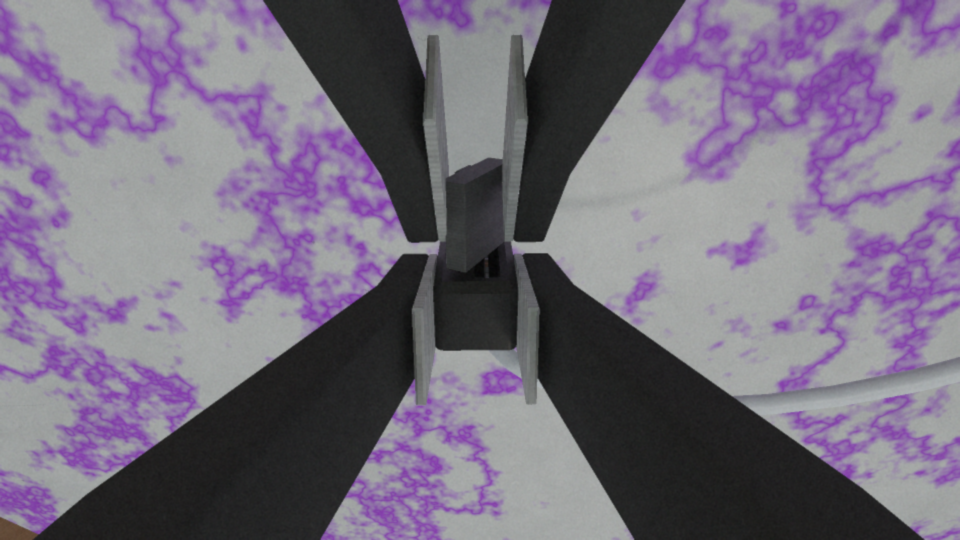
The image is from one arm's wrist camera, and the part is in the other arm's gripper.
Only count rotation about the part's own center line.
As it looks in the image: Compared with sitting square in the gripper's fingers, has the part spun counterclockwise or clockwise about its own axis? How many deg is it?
Clockwise, 27°

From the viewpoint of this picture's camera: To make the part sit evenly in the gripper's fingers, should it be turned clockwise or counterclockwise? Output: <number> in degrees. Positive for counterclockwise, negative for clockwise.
27

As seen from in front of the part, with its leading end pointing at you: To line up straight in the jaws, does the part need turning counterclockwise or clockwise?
Clockwise

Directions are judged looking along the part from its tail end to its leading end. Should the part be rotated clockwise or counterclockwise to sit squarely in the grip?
Counterclockwise
